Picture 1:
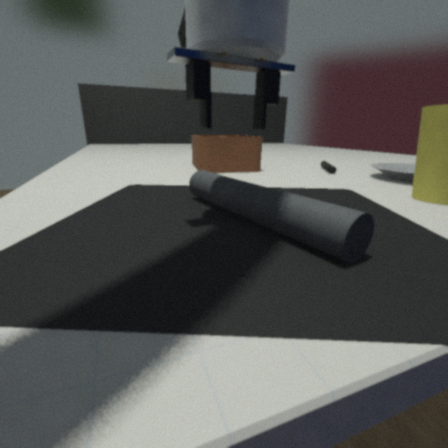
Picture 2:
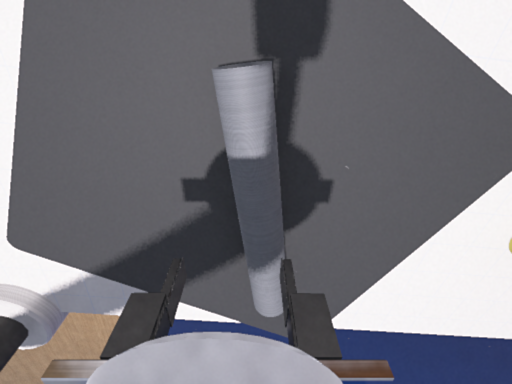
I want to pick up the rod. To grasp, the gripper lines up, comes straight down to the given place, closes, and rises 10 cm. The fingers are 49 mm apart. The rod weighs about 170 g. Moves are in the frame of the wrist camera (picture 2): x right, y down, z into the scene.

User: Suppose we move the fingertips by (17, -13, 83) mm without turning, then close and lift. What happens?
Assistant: It's held firmly, and lifts cleanly.

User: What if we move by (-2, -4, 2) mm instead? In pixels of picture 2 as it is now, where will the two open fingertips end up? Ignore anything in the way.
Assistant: (183, 259) and (276, 259)

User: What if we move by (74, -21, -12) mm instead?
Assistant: (336, 229) and (440, 230)

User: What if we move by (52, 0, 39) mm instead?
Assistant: (279, 249) and (352, 249)

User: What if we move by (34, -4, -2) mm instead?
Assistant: (250, 260) and (346, 260)

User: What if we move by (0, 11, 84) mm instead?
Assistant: (213, 250) and (270, 250)

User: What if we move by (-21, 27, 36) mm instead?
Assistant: (169, 290) and (243, 290)

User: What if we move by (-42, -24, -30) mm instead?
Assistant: (57, 229) and (181, 230)
